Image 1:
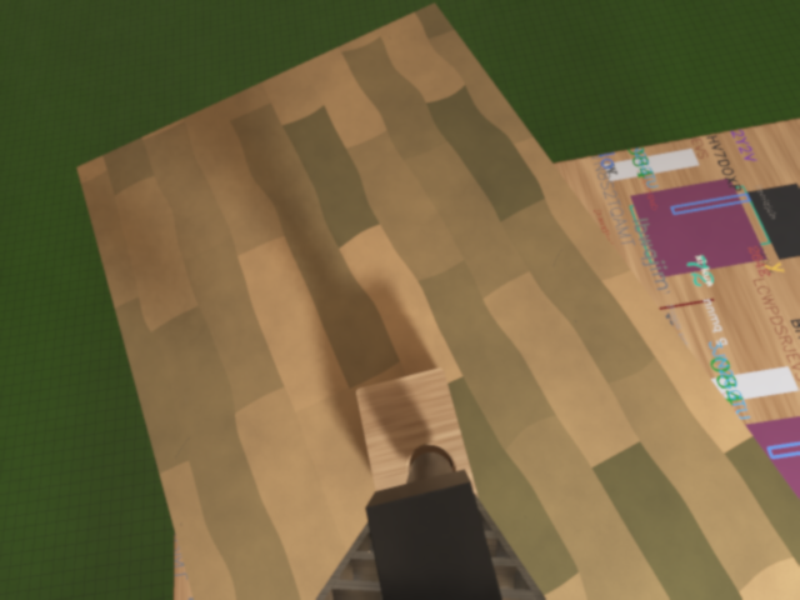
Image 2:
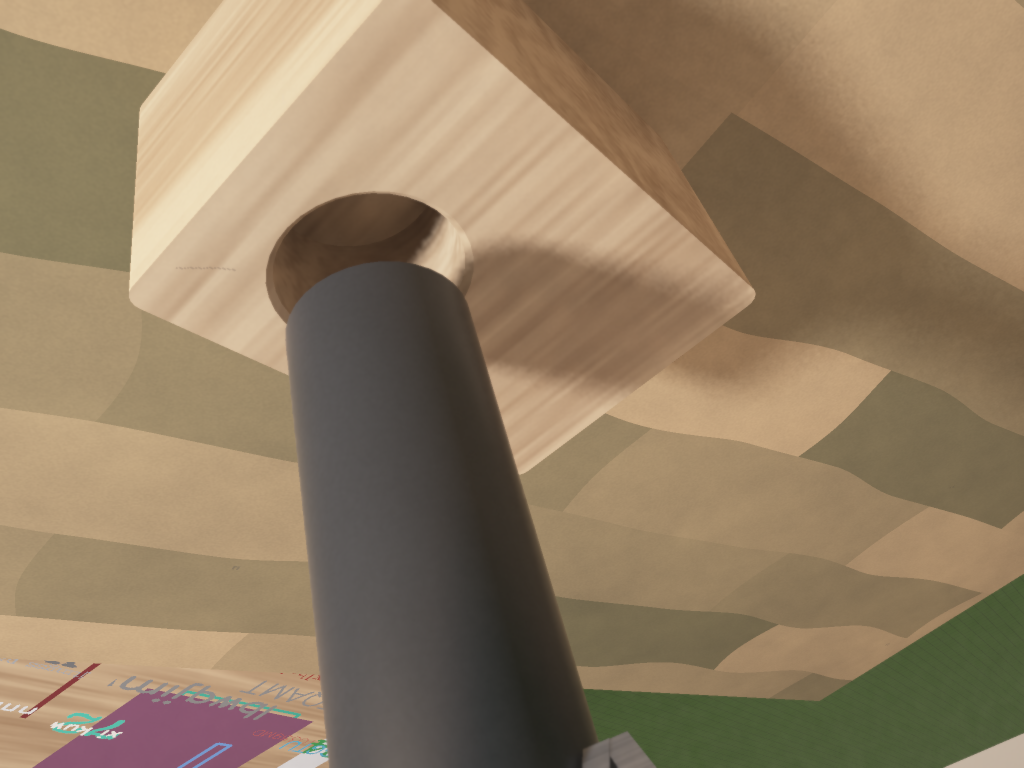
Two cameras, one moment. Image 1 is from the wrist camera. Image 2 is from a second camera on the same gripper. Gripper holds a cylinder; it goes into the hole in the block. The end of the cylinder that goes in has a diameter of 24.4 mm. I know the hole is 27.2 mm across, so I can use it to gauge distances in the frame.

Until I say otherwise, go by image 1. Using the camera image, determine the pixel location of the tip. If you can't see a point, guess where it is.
(431, 475)
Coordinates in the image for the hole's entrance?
(431, 469)
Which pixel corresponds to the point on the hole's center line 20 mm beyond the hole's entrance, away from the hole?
(431, 476)
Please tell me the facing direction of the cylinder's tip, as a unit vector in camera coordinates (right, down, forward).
[0.08, 0.26, 0.96]
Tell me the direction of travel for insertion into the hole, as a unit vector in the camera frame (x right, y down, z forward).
[0.08, 0.26, 0.96]
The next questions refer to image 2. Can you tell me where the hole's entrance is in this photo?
(372, 277)
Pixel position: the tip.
(378, 322)
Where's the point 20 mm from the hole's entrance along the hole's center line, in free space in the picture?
(393, 380)
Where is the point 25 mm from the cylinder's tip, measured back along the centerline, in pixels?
(407, 471)
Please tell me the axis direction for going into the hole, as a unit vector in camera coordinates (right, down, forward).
[-0.24, -0.73, 0.64]
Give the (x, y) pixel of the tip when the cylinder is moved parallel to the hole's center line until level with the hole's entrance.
(368, 272)
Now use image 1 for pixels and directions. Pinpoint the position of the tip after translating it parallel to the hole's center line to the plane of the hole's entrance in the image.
(431, 471)
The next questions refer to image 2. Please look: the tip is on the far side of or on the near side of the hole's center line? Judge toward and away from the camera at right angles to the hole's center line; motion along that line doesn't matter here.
Near side
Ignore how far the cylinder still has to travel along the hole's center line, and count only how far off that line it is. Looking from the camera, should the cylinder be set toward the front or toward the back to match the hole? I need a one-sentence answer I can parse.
It should be set toward the back.
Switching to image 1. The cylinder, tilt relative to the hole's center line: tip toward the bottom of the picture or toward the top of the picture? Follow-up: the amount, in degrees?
0°
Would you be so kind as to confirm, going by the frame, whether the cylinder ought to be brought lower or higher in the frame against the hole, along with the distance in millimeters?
Higher, 1 mm
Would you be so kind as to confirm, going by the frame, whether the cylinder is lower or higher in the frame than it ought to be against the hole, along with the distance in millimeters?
Lower, 1 mm
